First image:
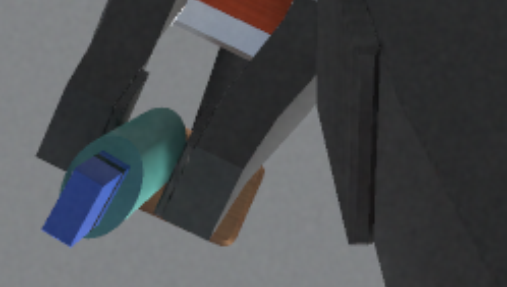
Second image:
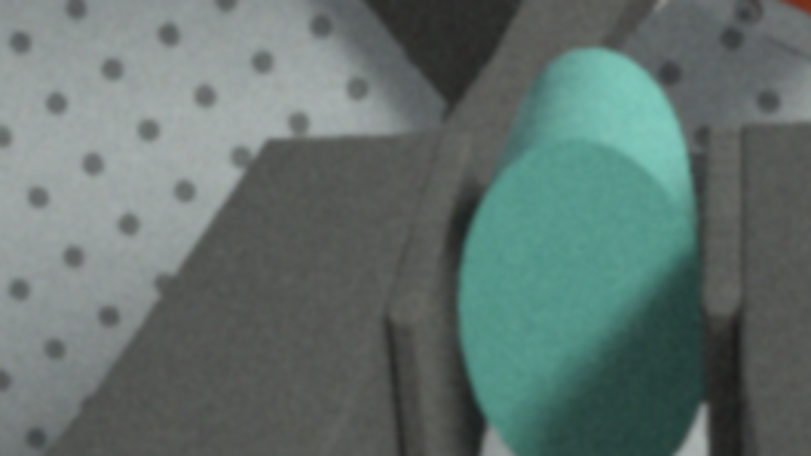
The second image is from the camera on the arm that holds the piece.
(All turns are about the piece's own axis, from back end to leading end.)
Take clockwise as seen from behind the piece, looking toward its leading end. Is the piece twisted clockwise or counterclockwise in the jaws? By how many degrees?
Counterclockwise, 4.0 degrees
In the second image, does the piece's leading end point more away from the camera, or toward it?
Away
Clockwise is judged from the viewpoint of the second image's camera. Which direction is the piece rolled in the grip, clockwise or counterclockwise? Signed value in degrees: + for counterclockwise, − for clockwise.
+4.0
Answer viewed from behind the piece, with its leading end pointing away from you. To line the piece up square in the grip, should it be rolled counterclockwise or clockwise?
Clockwise
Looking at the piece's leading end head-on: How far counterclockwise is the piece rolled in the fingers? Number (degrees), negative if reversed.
-4.0
